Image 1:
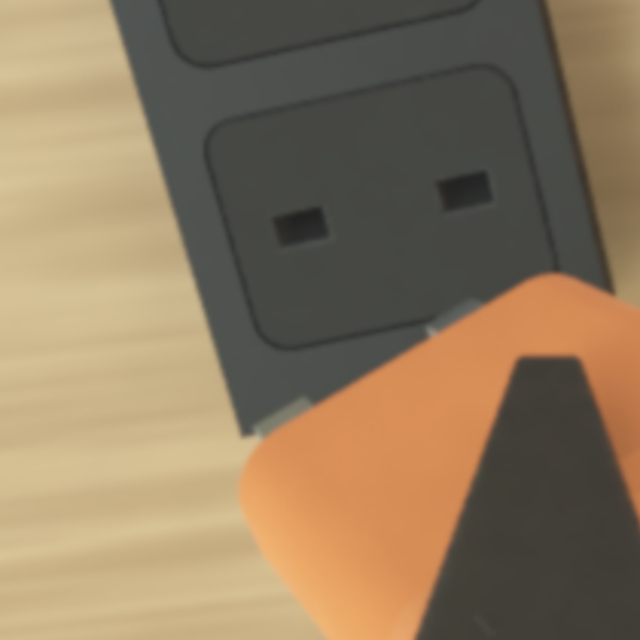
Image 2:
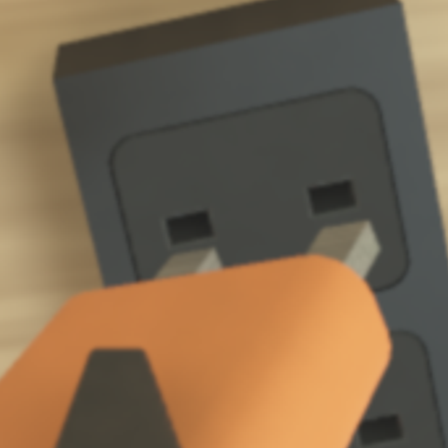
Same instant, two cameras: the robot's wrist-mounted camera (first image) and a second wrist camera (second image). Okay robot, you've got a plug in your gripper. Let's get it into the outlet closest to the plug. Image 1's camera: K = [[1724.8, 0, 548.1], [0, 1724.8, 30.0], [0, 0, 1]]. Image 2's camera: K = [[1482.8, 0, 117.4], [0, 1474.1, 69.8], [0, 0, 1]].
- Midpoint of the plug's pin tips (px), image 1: [371, 374]
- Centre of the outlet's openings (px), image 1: [382, 210]
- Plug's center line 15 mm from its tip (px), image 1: [417, 409]
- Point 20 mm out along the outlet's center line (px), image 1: [367, 270]
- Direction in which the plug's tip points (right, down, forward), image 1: [-0.42, -0.06, 0.91]
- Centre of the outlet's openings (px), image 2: [260, 213]
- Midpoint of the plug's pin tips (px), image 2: [273, 250]
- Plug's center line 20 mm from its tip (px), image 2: [217, 333]
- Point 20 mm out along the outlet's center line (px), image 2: [274, 263]
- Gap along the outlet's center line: 33.0 mm
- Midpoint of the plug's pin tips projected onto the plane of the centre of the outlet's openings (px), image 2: [251, 168]
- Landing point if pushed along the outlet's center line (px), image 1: [396, 261]
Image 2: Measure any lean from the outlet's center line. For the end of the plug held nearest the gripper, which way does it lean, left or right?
left
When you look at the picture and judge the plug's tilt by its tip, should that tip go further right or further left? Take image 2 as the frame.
The tip should go further left.
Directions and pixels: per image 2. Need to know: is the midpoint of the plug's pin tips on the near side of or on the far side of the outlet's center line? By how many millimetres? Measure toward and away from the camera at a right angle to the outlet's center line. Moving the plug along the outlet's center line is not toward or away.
Near side, 7.3 mm
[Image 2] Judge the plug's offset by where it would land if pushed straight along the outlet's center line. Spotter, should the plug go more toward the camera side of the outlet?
No
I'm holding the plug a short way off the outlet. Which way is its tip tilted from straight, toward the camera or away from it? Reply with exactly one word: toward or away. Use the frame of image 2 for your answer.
toward
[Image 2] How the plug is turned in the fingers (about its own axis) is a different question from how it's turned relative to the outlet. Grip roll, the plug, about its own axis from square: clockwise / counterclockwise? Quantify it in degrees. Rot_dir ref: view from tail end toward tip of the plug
Counterclockwise, 20 deg
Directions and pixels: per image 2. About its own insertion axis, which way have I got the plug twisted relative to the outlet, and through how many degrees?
Counterclockwise, through 9 degrees.
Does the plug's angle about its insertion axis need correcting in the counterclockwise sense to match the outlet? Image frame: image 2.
No.
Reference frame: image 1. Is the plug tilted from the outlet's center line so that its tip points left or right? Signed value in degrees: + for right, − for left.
-21
